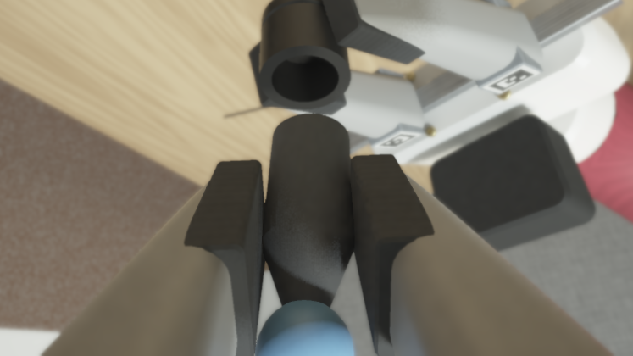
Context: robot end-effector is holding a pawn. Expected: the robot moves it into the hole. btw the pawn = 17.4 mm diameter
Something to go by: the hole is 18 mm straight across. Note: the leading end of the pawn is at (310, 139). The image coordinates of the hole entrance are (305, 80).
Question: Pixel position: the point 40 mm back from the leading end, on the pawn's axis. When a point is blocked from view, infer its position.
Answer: (305, 319)
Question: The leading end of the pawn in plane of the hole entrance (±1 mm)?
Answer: no
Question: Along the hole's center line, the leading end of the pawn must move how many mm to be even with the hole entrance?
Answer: 23.5 mm
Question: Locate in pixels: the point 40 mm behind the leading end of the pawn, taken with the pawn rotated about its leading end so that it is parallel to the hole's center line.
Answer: (320, 326)
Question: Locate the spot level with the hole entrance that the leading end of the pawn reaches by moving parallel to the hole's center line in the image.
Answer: (307, 64)
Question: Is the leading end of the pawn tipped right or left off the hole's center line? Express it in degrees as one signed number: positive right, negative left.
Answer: 3.5
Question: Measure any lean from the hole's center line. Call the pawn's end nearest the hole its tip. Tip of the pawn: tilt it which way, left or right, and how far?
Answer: 3.5° to the left
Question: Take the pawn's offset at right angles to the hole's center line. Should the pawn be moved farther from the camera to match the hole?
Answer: Yes
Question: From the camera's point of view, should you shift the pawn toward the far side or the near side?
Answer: The far side
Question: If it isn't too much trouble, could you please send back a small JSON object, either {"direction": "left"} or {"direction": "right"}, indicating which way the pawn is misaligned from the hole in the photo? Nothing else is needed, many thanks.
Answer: {"direction": "right"}
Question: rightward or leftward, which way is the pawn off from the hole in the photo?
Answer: rightward
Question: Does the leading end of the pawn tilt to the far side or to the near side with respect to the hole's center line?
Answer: far side
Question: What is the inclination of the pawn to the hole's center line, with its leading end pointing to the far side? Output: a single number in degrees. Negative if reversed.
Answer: 6.2
